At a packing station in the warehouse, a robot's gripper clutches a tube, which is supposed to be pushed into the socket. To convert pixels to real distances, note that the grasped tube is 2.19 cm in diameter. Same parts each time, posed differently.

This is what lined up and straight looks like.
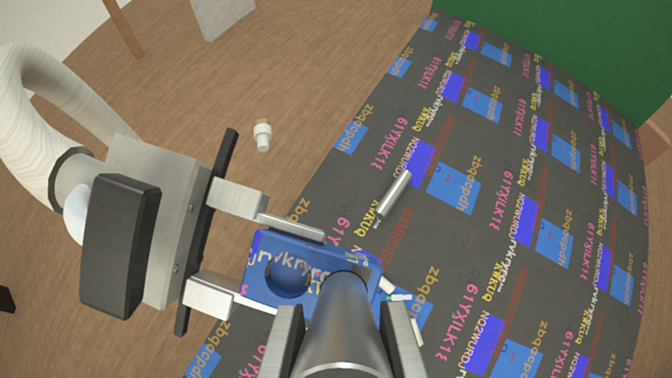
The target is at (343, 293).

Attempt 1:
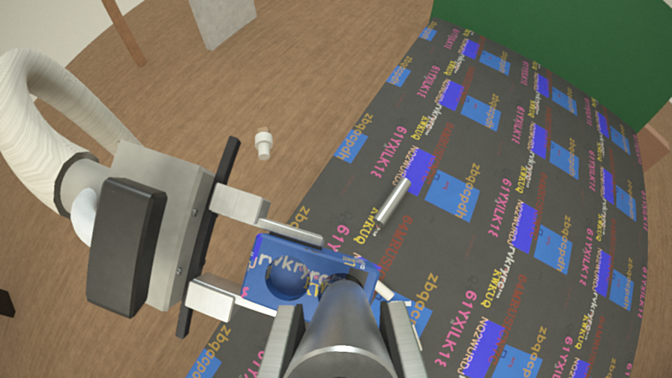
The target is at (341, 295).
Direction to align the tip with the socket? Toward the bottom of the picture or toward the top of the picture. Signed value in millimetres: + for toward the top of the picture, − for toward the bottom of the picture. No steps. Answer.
2

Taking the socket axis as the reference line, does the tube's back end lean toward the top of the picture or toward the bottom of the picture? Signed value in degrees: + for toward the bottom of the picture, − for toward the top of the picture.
-3

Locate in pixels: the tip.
(344, 301)

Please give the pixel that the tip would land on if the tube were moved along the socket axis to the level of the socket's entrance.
(344, 299)

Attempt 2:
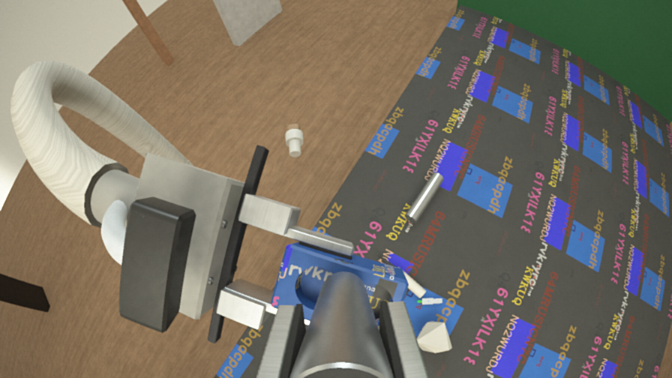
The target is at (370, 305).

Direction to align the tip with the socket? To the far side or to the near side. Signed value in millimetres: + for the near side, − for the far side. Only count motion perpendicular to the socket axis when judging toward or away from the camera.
-5

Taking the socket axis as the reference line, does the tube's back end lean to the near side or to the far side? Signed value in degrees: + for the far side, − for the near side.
-2

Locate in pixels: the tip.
(343, 293)

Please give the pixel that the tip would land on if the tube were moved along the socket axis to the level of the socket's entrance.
(345, 290)

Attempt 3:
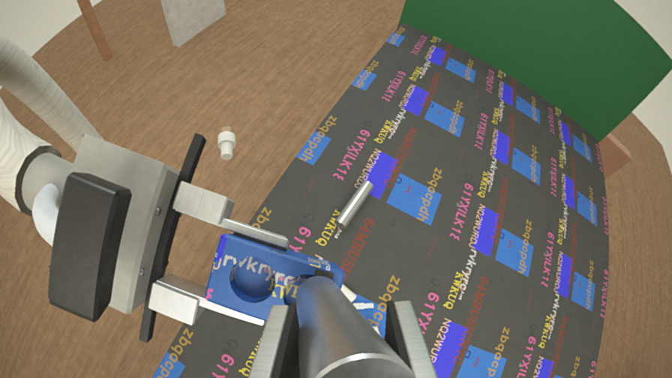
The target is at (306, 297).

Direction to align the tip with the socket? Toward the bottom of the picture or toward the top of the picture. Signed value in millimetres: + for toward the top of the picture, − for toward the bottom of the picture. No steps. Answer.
-1

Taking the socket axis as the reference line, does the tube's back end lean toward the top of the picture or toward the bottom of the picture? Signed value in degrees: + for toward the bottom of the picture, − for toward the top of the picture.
0

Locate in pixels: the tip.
(318, 297)

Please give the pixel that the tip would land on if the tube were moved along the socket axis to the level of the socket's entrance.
(318, 296)

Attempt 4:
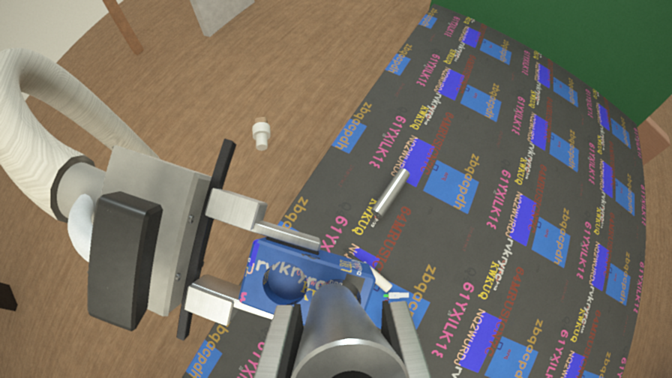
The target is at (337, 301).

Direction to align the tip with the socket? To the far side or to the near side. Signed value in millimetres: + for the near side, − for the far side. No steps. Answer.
0

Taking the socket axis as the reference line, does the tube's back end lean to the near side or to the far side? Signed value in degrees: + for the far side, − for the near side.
-8

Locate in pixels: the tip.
(333, 305)

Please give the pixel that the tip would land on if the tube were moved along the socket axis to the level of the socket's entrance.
(333, 301)

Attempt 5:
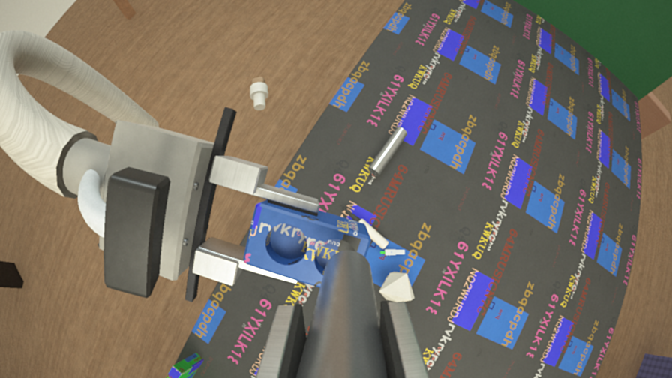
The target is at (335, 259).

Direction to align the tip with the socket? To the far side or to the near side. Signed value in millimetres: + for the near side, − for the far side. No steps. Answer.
-1

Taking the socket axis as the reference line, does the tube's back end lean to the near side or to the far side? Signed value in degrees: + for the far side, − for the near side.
1

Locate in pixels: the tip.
(348, 271)

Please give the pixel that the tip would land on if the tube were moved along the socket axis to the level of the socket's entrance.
(347, 258)

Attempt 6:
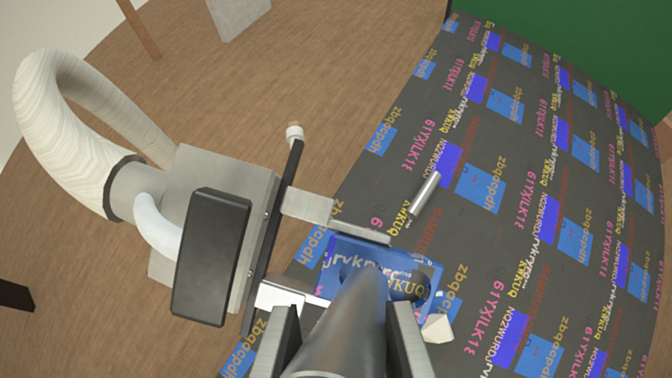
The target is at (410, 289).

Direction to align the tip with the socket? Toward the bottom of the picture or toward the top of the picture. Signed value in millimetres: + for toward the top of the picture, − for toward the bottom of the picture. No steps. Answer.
-6

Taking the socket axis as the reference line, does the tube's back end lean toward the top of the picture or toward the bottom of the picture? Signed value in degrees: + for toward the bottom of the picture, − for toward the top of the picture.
3

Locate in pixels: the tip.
(366, 287)

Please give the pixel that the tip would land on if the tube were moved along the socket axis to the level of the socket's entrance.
(365, 280)

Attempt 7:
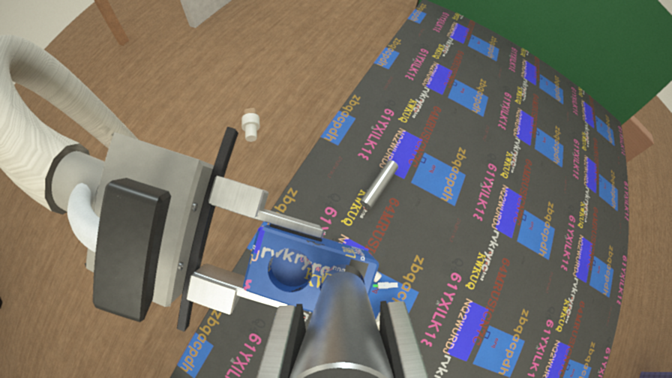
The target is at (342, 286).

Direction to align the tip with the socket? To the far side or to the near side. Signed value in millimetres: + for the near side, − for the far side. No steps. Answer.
1

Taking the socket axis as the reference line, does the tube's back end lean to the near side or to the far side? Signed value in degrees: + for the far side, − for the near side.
-3

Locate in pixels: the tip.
(343, 293)

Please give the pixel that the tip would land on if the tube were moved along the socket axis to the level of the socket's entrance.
(342, 287)
